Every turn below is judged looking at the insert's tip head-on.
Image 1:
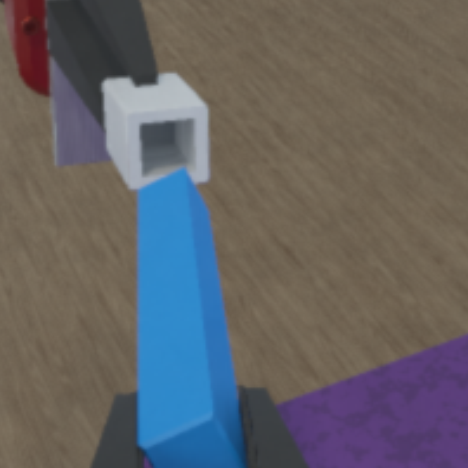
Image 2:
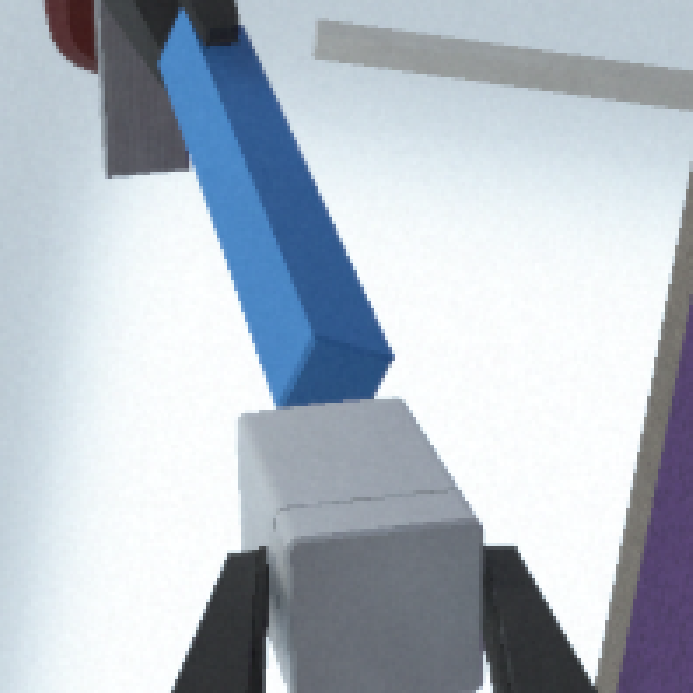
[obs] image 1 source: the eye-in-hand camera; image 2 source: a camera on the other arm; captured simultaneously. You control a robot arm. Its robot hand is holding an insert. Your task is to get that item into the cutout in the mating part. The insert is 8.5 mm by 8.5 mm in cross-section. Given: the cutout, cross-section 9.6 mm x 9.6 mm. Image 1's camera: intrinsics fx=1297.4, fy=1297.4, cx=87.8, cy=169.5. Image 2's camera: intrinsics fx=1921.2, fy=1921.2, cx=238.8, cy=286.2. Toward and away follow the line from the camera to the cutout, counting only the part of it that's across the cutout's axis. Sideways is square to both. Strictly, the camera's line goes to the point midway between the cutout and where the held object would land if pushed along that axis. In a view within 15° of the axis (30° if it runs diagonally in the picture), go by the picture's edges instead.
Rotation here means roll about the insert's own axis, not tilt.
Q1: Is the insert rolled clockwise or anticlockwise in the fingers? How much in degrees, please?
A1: clockwise, 24°
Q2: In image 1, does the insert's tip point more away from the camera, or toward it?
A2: away
